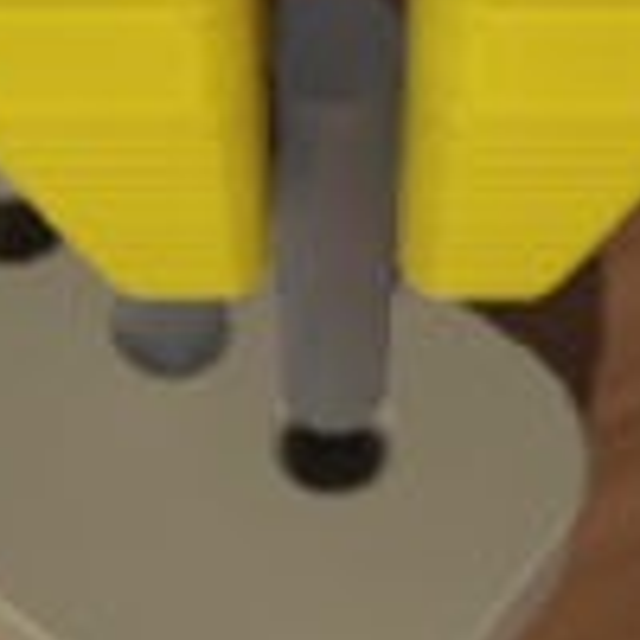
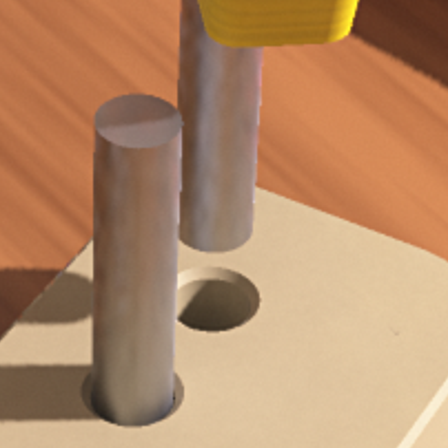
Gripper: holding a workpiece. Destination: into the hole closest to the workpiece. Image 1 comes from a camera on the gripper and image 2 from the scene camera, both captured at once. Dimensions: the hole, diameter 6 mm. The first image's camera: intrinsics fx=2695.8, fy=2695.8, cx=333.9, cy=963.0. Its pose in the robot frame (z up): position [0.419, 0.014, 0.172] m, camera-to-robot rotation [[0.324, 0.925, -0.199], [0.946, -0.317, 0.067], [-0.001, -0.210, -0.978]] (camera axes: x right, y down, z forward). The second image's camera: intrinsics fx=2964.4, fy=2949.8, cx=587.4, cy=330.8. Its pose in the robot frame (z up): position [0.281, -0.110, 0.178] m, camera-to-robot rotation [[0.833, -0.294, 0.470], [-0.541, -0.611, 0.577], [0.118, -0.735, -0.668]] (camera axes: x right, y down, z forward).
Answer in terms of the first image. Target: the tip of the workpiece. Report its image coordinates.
[334, 382]
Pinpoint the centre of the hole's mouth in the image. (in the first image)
[334, 436]
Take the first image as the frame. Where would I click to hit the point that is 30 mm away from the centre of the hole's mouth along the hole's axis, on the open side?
[333, 171]
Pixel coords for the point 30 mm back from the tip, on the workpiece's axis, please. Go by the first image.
[334, 89]
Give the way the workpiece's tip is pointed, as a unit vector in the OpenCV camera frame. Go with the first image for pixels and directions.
[0.00, 0.21, 0.98]
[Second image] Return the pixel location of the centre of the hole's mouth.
[210, 298]
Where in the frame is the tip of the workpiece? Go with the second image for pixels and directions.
[213, 227]
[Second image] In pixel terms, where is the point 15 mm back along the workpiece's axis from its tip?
[220, 62]
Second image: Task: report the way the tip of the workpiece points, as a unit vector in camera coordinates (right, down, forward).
[-0.12, 0.74, 0.67]
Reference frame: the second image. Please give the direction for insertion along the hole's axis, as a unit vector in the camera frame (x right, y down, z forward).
[-0.12, 0.73, 0.67]
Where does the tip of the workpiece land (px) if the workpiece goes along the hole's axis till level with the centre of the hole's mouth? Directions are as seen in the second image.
[210, 298]
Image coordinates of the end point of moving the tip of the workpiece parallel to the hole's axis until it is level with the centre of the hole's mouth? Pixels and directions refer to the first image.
[334, 435]
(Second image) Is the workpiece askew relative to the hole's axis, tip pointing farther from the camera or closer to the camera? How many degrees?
0°
